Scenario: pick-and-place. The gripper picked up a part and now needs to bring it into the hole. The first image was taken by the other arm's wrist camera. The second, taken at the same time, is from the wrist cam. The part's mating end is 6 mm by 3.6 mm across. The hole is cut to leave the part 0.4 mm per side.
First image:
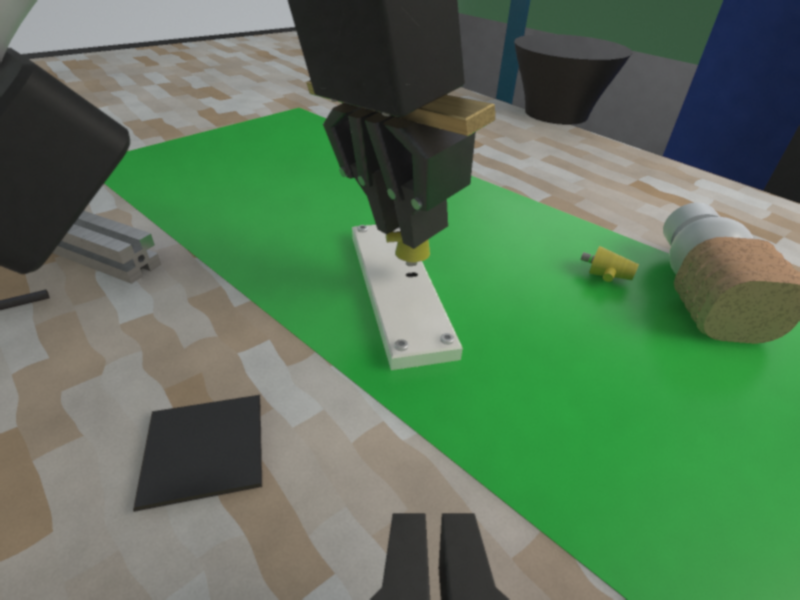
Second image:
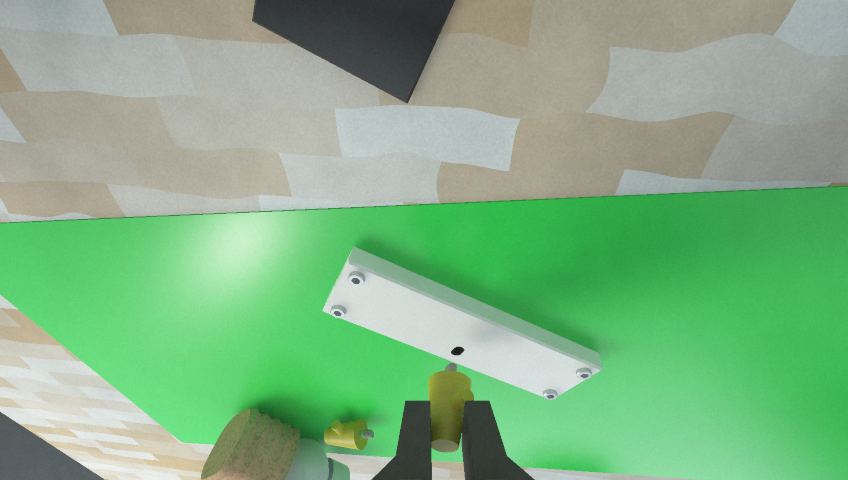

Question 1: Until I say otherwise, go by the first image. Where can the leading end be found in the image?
[411, 264]

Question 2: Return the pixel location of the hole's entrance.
[411, 274]

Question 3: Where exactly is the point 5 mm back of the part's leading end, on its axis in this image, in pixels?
[412, 256]

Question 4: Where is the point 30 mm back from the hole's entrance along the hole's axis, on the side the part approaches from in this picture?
[414, 224]

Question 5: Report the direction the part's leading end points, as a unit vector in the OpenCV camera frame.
[-0.04, 0.76, 0.65]

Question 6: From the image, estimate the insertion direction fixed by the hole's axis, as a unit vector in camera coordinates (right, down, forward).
[-0.04, 0.78, 0.63]

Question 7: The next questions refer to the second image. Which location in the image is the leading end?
[451, 366]

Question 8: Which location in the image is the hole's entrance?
[457, 351]

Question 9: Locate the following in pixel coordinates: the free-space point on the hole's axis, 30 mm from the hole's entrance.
[454, 425]

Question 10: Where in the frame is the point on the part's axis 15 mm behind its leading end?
[447, 404]

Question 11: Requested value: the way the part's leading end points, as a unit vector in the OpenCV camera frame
[0.14, -0.62, 0.78]

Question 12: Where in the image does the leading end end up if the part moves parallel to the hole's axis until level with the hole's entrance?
[452, 346]

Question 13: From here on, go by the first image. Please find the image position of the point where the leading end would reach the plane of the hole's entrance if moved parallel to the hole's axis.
[410, 278]

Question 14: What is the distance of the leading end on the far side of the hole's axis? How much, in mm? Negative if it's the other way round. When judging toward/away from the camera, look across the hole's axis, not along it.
-4

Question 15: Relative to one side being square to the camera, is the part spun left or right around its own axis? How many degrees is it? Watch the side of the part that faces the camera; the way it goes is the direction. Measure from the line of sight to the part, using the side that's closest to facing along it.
Hard to tell from this view: somewhere between 1 degree left and 34 degrees right. A closer look or another angle would help.

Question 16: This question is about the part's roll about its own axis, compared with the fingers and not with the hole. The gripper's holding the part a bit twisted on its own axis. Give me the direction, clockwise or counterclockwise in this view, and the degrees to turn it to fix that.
Counterclockwise, 27°

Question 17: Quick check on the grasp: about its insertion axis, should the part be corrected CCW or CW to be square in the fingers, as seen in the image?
CCW

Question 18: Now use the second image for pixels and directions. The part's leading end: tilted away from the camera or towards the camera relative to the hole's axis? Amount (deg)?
1 degree away

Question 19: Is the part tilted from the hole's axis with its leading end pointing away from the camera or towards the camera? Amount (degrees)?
1 degree away
